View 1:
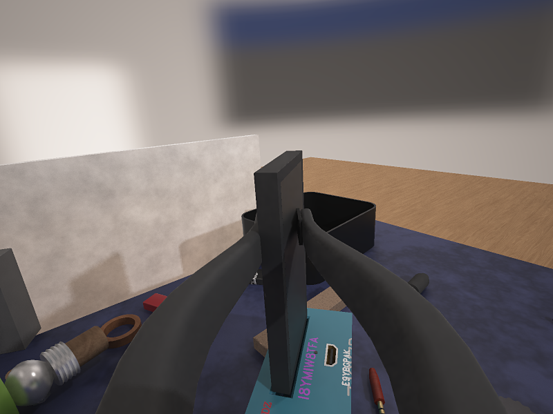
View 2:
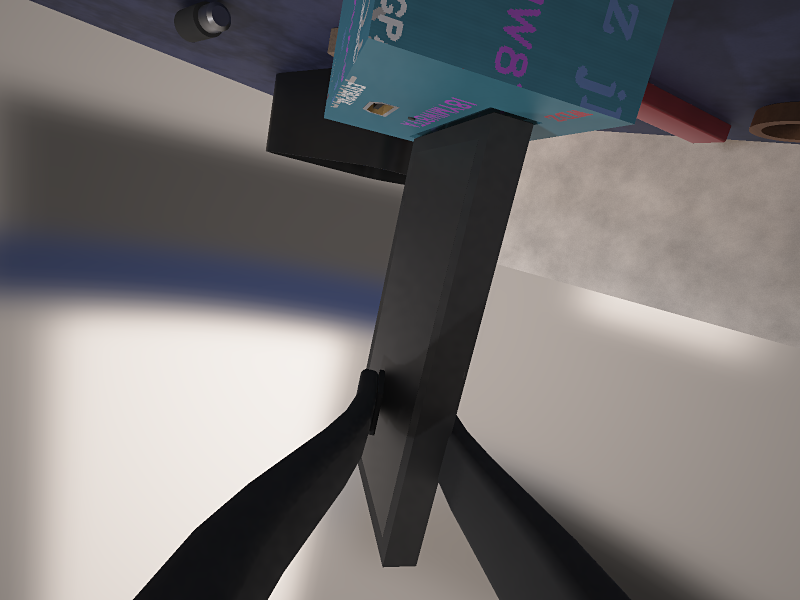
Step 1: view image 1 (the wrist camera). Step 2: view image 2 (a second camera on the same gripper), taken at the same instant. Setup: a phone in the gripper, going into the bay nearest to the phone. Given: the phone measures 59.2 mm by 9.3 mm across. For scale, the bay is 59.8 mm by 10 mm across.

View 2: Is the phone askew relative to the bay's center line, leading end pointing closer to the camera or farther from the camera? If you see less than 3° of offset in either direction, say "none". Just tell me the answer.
none
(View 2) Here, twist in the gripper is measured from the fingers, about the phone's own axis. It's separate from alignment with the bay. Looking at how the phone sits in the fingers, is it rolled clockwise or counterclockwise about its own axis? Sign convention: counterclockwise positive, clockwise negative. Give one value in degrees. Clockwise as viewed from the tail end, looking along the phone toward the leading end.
-13.8
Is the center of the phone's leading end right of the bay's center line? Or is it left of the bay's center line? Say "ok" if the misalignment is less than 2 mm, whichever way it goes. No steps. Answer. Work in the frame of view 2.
ok
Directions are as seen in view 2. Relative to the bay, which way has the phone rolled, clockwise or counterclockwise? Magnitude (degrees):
0.0°
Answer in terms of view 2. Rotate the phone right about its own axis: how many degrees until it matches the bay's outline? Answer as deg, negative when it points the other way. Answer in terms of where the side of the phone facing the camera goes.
0.0
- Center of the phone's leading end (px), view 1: [292, 348]
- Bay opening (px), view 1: [292, 349]
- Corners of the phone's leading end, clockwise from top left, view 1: [293, 315], [307, 317], [289, 395], [271, 391]
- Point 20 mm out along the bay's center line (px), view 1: [291, 321]
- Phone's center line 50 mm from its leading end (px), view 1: [288, 275]
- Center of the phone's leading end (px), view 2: [460, 132]
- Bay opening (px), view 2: [460, 131]
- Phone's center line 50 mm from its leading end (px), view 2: [419, 307]
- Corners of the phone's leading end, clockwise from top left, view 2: [414, 138], [494, 111], [534, 123], [440, 145]
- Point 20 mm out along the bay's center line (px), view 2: [442, 205]
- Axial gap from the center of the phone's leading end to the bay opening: 0.2 mm
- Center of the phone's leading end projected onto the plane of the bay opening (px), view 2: [460, 131]
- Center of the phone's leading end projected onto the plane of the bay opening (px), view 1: [292, 349]
